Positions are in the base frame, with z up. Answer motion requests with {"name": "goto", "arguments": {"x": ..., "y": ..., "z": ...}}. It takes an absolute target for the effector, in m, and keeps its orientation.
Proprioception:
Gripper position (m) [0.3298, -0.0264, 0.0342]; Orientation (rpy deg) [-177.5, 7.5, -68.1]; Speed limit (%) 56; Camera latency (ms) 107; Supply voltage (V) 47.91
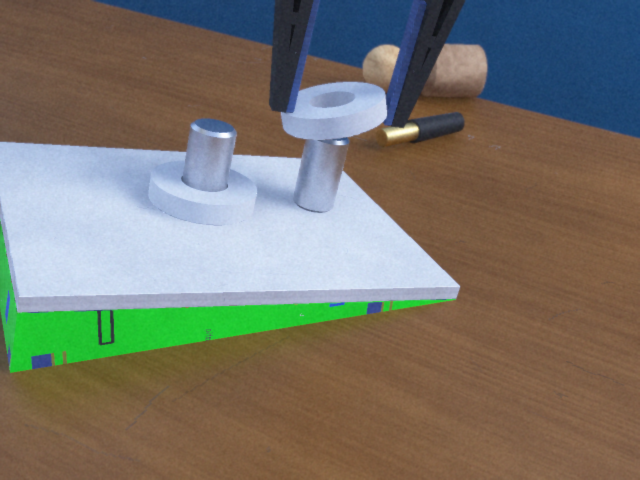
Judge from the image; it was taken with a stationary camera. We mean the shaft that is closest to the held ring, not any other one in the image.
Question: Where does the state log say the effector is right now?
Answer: [0.3298, -0.0264, 0.0342]
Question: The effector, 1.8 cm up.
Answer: {"name": "goto", "arguments": {"x": 0.3298, "y": -0.0264, "z": 0.0522}}
